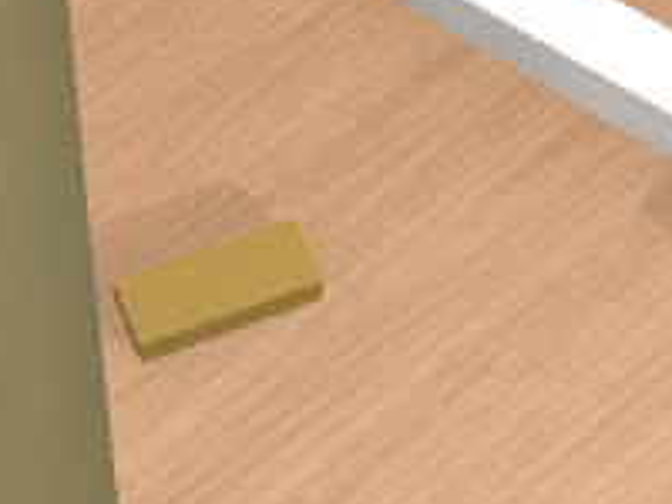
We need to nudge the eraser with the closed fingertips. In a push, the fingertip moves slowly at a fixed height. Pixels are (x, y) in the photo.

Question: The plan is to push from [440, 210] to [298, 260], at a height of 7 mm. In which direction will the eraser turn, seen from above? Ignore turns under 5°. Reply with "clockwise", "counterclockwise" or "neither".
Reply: neither
